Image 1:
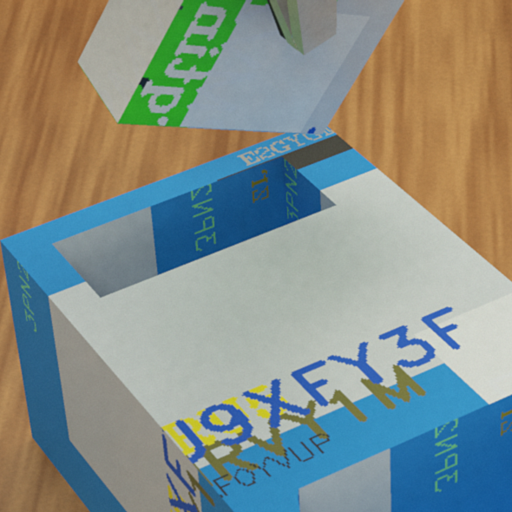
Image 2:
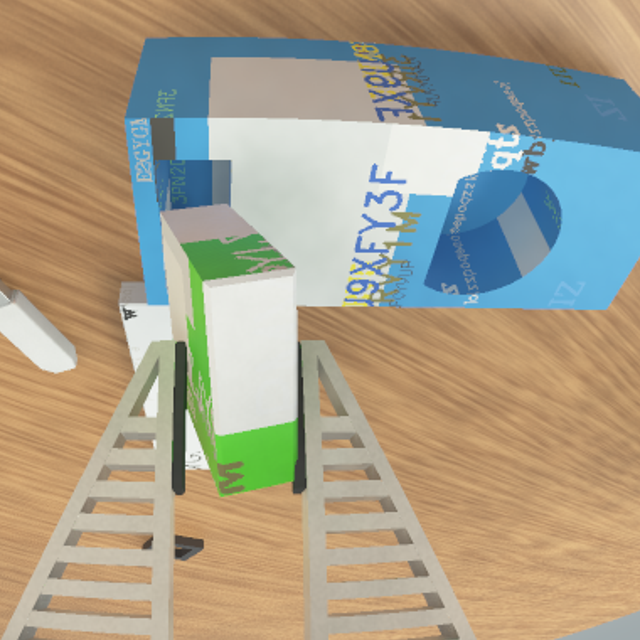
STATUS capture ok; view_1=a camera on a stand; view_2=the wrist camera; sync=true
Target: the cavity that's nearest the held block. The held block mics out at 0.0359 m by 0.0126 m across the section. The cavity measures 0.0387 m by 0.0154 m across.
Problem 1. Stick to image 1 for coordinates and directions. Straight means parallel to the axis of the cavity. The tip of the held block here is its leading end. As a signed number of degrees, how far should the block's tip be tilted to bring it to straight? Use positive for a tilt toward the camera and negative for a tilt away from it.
+1.7°

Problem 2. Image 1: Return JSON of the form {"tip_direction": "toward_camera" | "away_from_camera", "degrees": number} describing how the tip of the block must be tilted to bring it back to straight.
{"tip_direction": "toward_camera", "degrees": 1.7}

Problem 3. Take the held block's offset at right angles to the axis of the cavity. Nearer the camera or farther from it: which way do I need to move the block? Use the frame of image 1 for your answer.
Farther from it.

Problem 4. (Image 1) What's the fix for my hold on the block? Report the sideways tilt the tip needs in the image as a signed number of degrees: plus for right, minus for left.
29.5°

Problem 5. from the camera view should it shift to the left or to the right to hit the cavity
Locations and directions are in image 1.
to the left

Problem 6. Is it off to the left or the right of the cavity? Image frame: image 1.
right
